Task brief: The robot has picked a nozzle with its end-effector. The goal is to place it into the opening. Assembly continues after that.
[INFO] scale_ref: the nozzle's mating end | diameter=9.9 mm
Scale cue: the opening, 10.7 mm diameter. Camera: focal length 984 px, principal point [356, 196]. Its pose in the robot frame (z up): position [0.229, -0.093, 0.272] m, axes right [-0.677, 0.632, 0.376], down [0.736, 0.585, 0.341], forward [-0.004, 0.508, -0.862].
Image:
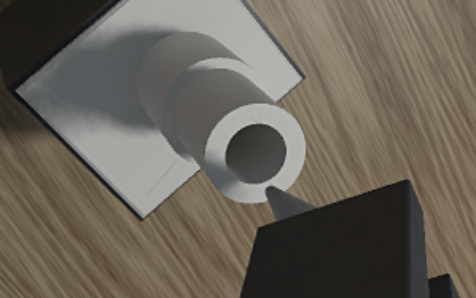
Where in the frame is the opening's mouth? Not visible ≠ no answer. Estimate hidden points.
[256, 154]

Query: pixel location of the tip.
[270, 191]

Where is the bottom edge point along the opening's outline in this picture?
[257, 183]

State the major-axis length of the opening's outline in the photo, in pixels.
63 px

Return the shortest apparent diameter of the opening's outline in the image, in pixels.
58 px

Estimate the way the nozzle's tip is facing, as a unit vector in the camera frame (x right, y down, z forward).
[-0.39, -0.34, 0.86]

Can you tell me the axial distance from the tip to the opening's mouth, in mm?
7.5 mm

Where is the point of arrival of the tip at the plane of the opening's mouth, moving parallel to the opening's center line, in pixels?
[257, 176]

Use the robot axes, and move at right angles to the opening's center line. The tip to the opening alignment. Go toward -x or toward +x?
-x

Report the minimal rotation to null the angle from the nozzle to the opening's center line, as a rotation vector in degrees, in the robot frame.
[1, 0, 0]

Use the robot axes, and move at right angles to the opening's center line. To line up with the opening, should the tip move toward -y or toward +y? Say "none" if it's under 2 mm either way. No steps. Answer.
-y

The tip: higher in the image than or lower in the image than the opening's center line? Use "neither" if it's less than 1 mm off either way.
lower

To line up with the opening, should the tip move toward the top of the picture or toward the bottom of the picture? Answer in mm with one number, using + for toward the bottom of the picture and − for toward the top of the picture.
-3.9

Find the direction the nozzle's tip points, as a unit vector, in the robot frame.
[0.01, -0.01, -1.00]
